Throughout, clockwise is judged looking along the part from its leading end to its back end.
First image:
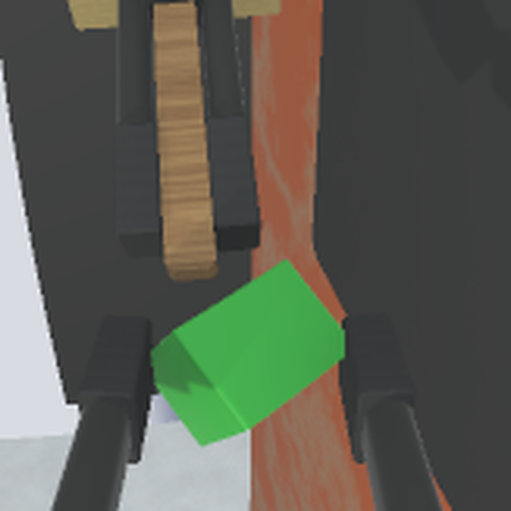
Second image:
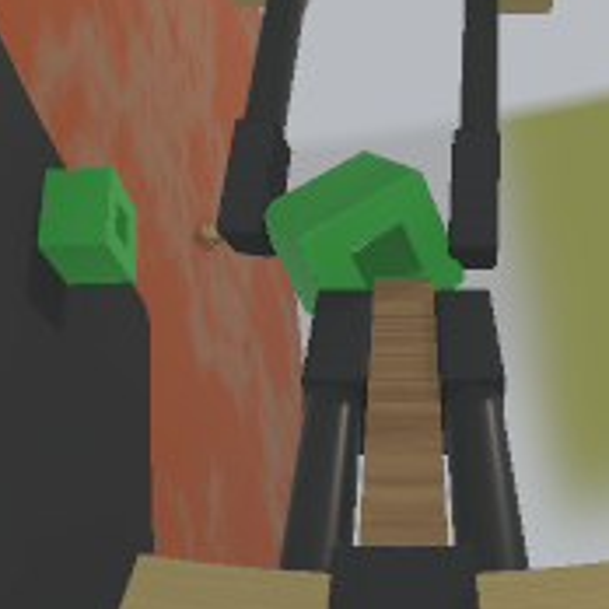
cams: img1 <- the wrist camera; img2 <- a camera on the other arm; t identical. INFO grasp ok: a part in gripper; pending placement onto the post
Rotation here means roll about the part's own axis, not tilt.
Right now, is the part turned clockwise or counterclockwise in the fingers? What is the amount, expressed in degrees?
25° counterclockwise
